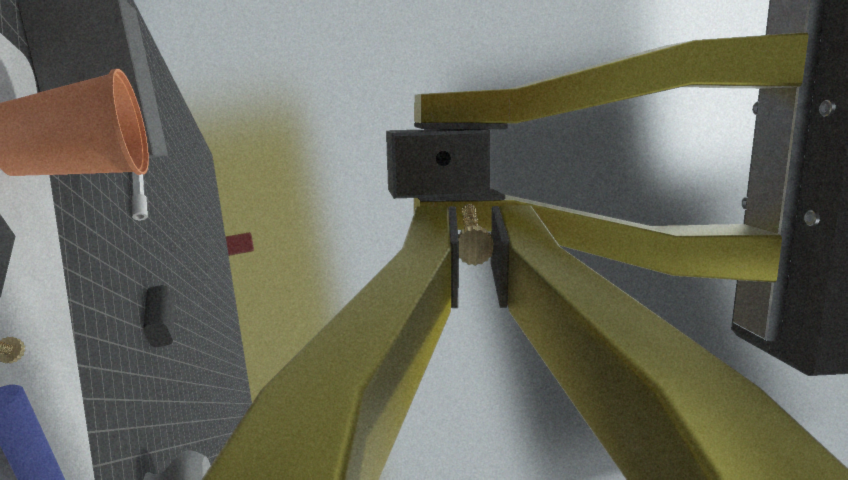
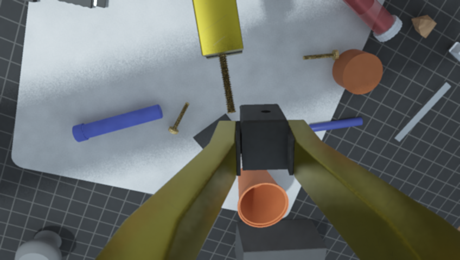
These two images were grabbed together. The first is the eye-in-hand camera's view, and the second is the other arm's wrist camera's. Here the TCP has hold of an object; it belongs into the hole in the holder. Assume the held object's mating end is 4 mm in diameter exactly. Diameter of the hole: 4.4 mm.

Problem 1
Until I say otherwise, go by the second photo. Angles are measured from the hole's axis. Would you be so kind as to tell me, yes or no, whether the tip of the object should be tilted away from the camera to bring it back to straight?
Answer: Yes

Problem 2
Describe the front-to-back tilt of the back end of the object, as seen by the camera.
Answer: Leaning away from the camera

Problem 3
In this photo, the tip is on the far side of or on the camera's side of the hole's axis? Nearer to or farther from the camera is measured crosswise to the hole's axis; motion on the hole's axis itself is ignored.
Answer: camera's side

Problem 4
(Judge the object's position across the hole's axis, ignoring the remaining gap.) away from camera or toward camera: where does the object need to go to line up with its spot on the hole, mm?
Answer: away from camera, 7.7 mm

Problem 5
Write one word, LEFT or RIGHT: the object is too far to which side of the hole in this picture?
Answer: LEFT

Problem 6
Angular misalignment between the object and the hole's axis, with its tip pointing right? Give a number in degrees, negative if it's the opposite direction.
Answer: 8.3

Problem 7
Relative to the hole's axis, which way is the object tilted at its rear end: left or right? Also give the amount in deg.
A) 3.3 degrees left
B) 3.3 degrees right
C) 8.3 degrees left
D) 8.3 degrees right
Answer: C
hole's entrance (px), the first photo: (443, 158)
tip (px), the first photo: (468, 210)
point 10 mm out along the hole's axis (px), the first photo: (449, 161)
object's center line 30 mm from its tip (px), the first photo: (474, 246)
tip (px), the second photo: (231, 112)
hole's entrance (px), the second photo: (265, 111)
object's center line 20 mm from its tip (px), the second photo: (223, 64)
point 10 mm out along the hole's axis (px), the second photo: (266, 89)
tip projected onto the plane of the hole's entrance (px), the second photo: (231, 116)
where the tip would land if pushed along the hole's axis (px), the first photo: (467, 209)
